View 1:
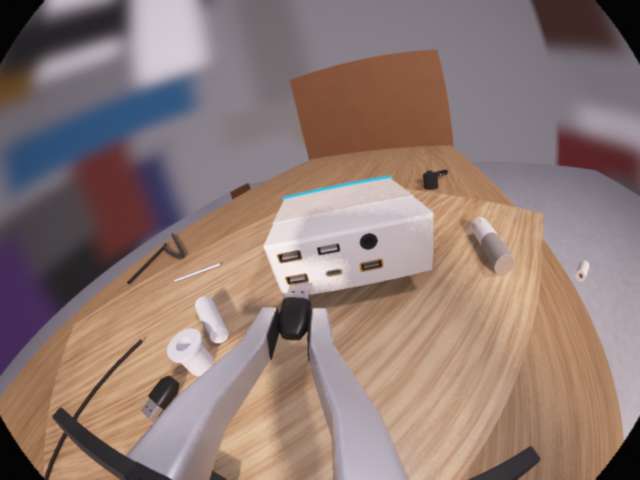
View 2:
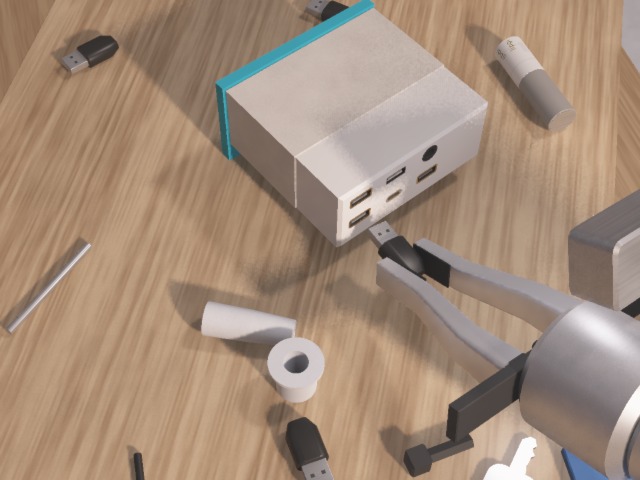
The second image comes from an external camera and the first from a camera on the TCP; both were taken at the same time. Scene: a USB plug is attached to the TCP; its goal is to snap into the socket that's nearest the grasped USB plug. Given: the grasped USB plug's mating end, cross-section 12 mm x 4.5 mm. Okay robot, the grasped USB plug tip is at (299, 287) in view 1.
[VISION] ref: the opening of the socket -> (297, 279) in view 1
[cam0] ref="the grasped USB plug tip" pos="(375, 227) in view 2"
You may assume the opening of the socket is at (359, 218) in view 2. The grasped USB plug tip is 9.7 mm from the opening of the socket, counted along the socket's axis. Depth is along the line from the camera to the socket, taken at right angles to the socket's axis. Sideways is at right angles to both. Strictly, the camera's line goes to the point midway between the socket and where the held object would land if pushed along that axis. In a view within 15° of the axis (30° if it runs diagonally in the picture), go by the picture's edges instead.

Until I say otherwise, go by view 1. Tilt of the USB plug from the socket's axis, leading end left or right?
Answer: Right

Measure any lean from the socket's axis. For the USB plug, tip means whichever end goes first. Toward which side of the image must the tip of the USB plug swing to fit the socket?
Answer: Left

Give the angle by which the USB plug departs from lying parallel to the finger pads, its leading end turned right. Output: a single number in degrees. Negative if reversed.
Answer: 3

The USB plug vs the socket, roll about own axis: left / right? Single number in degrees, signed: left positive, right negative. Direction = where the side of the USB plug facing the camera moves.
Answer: -12

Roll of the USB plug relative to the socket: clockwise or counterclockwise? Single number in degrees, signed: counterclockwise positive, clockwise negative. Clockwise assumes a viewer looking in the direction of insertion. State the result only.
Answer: -12

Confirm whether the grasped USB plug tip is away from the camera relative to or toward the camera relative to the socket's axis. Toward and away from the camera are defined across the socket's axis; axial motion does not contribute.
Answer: Toward

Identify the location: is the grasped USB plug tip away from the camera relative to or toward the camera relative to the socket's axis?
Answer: Toward

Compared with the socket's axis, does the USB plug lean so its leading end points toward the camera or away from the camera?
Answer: Toward

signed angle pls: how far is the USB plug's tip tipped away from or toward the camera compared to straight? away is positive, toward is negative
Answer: -6°
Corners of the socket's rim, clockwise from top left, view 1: (286, 277), (305, 274), (307, 280), (288, 284)
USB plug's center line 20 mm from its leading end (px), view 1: (294, 314)
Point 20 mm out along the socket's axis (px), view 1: (294, 300)
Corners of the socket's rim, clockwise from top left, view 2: (350, 221), (369, 208), (368, 214), (350, 227)
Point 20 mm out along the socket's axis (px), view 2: (385, 243)
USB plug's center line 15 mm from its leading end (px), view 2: (393, 248)
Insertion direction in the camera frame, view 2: [-0.63, -0.63, 0.45]
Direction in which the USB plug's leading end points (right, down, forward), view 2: [-0.57, -0.71, 0.42]
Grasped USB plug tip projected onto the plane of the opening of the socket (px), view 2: (363, 215)
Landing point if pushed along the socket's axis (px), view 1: (300, 278)
